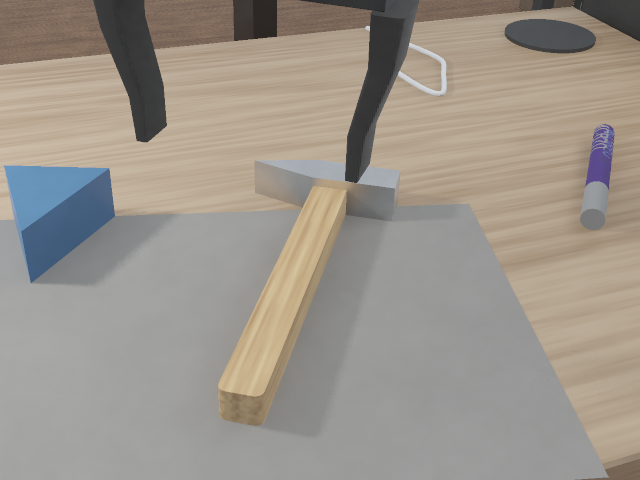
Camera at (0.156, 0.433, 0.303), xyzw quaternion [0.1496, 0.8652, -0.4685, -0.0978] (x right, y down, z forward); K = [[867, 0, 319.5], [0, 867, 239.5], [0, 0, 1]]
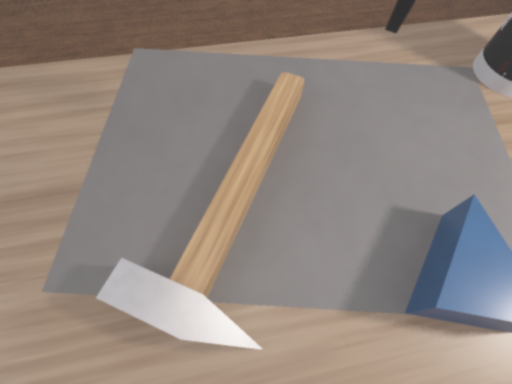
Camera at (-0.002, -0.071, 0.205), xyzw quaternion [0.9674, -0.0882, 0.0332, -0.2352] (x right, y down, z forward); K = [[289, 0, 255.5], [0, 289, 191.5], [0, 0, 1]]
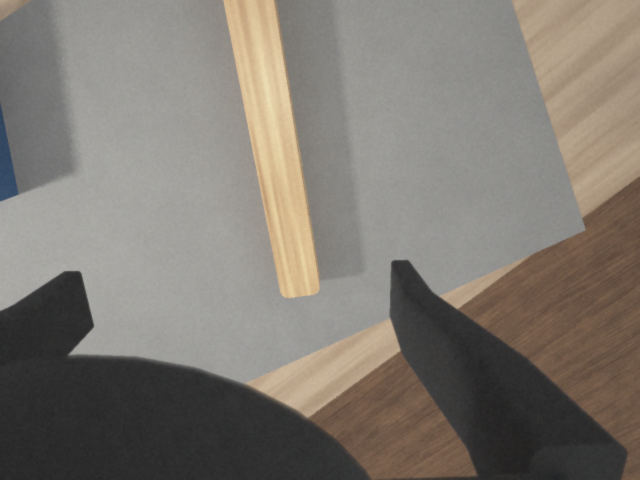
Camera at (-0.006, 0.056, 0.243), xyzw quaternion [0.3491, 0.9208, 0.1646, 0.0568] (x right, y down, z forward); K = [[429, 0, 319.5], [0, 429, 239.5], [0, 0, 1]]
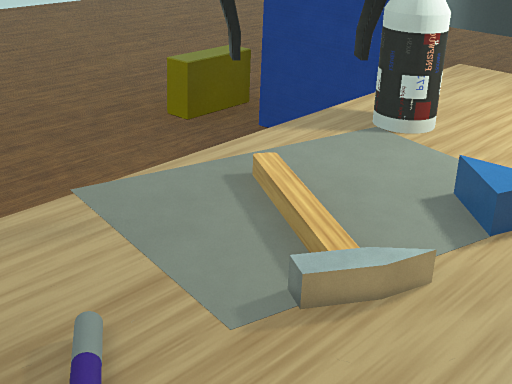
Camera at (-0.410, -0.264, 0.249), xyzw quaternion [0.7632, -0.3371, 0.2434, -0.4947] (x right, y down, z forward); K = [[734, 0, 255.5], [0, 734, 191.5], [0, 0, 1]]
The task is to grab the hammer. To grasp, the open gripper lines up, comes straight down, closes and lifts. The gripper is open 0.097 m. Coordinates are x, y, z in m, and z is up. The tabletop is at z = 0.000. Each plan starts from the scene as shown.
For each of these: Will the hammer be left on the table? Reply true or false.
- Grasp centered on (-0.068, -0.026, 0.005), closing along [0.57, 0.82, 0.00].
false
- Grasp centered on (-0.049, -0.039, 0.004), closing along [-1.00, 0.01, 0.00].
false
